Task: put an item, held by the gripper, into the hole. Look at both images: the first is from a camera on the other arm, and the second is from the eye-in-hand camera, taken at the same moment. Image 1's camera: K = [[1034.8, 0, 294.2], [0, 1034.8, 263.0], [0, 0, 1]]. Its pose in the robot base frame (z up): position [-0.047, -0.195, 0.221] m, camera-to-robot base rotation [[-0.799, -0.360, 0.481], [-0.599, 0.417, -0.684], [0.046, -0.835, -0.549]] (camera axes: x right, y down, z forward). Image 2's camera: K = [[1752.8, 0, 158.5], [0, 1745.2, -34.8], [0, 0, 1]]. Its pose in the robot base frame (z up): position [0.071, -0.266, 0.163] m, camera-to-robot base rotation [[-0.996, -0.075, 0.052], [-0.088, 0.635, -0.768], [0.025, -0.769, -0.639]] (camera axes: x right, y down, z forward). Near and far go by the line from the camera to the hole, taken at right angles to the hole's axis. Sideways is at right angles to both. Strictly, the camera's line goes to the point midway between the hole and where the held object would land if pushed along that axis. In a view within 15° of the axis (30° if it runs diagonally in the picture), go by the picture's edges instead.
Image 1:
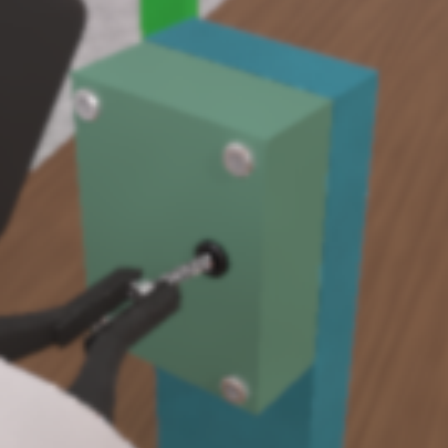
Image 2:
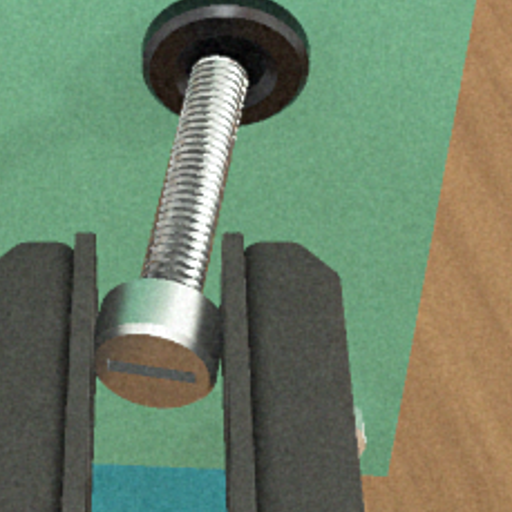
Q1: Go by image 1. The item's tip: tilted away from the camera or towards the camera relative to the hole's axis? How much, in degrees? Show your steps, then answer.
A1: If it were straight, the item would be seen about 49° from end-on
It's seen about 55° from end-on
Its back end leans 55 - 49 = 6° away from the camera, so its tip points towards the camera
=> 6° towards
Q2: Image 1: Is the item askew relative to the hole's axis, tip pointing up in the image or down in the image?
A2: Down
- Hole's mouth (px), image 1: (208, 261)
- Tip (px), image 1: (206, 260)
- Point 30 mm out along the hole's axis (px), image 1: (111, 330)
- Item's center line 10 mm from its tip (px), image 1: (170, 279)
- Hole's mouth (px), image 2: (225, 73)
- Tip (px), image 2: (219, 75)
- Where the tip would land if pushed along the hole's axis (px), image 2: (219, 70)
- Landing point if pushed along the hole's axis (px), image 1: (207, 260)
